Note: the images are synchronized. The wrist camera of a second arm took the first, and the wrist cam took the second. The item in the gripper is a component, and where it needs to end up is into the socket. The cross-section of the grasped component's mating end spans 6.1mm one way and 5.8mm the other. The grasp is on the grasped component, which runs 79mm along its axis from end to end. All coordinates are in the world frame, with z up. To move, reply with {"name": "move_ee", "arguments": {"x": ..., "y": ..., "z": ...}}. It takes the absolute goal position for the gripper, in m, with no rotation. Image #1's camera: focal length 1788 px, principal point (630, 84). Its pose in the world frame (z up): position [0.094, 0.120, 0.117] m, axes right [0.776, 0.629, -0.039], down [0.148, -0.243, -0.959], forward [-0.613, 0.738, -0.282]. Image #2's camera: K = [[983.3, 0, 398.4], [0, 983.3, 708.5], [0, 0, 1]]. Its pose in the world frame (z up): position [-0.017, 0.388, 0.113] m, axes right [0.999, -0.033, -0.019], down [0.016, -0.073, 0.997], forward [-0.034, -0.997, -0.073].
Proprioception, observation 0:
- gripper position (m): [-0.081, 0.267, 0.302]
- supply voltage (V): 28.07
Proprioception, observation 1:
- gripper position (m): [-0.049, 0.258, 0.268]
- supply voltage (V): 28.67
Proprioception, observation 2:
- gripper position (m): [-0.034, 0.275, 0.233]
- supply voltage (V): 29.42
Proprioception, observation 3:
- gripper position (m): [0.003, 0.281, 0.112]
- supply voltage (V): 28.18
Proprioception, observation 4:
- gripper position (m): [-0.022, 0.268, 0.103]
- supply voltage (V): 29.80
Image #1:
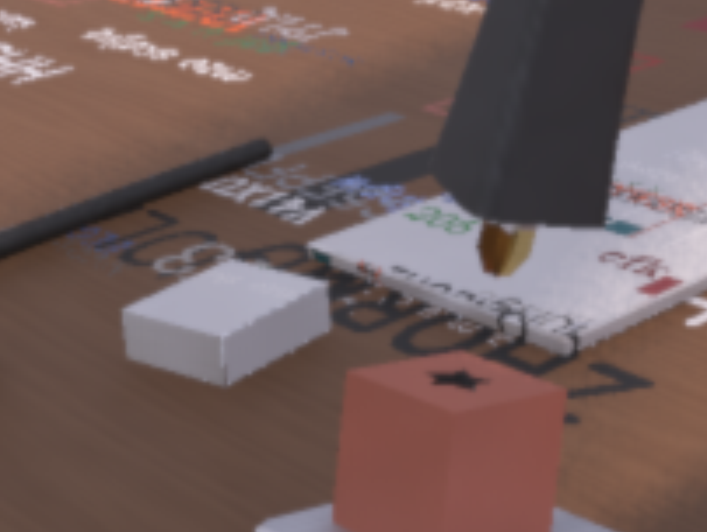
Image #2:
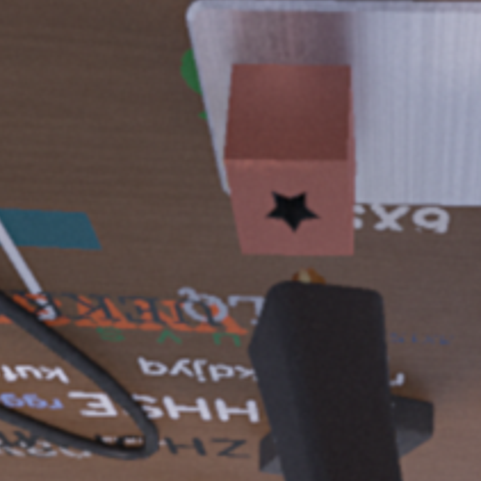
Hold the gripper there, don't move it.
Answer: {"name": "move_ee", "arguments": {"x": -0.022, "y": 0.268, "z": 0.103}}
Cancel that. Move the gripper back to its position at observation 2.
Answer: {"name": "move_ee", "arguments": {"x": -0.034, "y": 0.275, "z": 0.233}}
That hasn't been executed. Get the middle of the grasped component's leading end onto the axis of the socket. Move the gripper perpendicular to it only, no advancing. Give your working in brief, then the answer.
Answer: Now at [-0.022, 0.268, 0.103]
Move by [-0.003, -0.001, 0.000]
x: -0.022 - 0.003 = -0.025
y: 0.268 - 0.001 = 0.267
z: 0.103 + 0.000 = 0.103
Final answer: {"name": "move_ee", "arguments": {"x": -0.025, "y": 0.267, "z": 0.103}}
